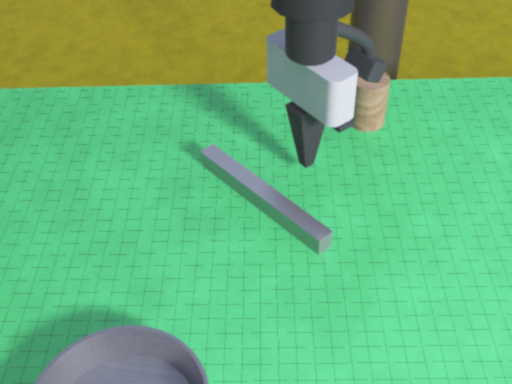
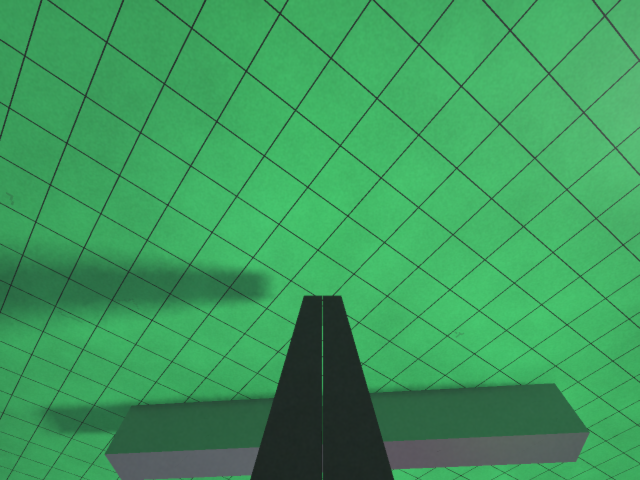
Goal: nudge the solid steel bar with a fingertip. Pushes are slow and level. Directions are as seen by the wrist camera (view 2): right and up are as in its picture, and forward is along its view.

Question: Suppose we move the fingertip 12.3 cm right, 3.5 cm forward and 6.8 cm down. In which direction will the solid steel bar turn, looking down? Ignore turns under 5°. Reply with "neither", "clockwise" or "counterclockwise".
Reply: clockwise
